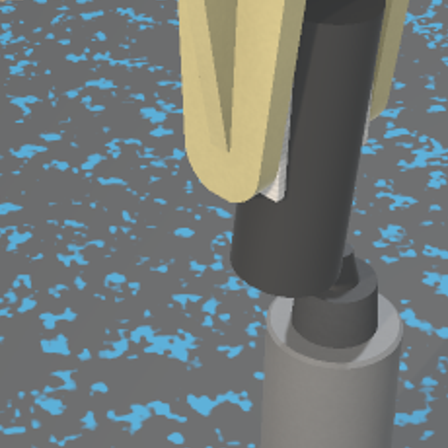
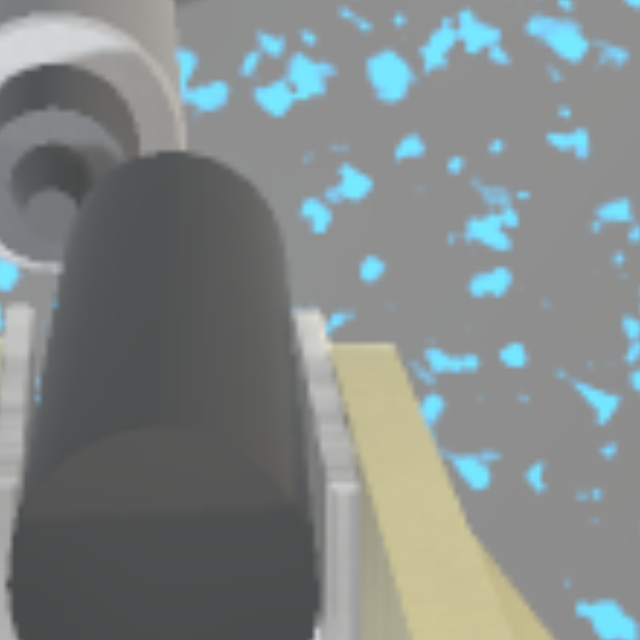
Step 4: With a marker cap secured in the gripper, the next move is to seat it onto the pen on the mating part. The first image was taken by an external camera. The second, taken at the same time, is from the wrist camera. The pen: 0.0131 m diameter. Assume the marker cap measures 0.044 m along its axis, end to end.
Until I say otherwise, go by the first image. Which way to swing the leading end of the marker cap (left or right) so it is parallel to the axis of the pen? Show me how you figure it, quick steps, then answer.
Leading end at (285, 263)
30 mm back along its center line: (311, 86)
If it were straight, that would be at (294, 85)
The difference has a component of 17.1 px right
At about 7.41 px/mm, that's 17.1 / 7.41 = 2.3 mm
Its rear end leans asin(2.3 / 30) = 4° that way, so its leading end points left
Answer: right
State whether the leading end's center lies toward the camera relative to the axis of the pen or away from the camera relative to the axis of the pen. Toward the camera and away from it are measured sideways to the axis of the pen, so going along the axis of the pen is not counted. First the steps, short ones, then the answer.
The first image: leading end at (285, 263), pen at (339, 248)
The second image: leading end at (175, 263), pen at (51, 216)
Let g be the gap along the axis, d the offset away from the first image's camera, and s the offset to the right in the first image
s ≈ -7.8 mm
In the first image it looks -2.7 mm out along the axis: 0.8 g + 0.6 d + 0.01 s = -2.7
In the second image it looks 9.1 mm across the axis (right is positive): -0.76 d - 0.65 s = 9.1
Solving: g = 0.7 mm, d = -5.3 mm
Answer: toward
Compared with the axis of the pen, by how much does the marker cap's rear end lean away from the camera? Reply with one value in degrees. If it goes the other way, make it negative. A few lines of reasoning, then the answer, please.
If it were straight, the marker cap would be seen about 53° from end-on
It's seen about 53° from end-on
Its rear end leans 53 - 53 = 0°
Answer: 0
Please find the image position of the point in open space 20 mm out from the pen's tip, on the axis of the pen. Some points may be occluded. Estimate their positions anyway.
(347, 134)
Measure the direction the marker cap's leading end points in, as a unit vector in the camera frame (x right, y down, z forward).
[-0.08, 0.88, 0.47]
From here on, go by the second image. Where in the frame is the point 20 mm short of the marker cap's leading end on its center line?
(170, 383)
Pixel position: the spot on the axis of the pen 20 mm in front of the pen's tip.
(42, 348)
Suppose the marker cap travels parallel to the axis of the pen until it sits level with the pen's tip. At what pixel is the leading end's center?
(174, 258)
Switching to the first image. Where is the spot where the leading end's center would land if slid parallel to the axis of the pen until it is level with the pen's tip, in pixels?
(284, 267)
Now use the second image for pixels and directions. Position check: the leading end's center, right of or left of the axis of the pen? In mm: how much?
8.9 mm right
